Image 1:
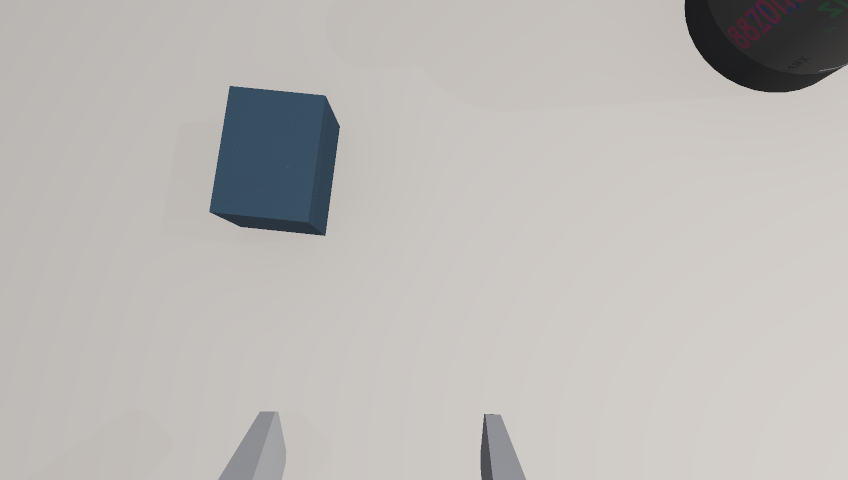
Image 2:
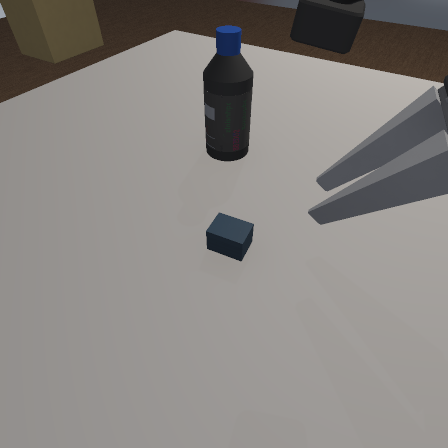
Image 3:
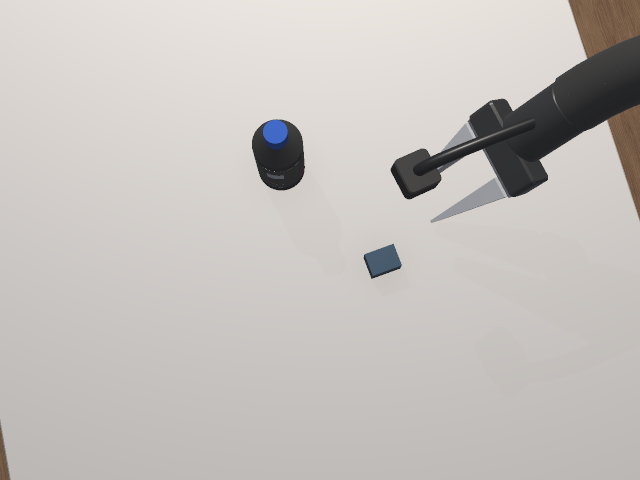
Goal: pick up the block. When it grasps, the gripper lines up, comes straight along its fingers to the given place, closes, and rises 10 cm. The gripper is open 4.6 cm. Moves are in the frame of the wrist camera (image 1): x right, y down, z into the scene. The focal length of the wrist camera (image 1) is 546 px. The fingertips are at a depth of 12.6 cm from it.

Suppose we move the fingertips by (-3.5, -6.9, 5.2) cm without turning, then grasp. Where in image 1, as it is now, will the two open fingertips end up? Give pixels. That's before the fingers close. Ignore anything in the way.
(215, 165) and (356, 166)

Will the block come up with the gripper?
Yes.

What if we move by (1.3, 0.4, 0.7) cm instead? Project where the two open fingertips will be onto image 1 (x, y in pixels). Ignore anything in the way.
(342, 438) and (532, 440)

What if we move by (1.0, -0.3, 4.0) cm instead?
(349, 377) and (500, 379)

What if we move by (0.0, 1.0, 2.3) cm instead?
(304, 438) and (473, 441)

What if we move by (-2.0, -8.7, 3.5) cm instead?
(244, 92) and (400, 94)

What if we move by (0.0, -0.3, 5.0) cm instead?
(322, 367) and (465, 369)

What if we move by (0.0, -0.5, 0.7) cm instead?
(289, 403) and (478, 405)
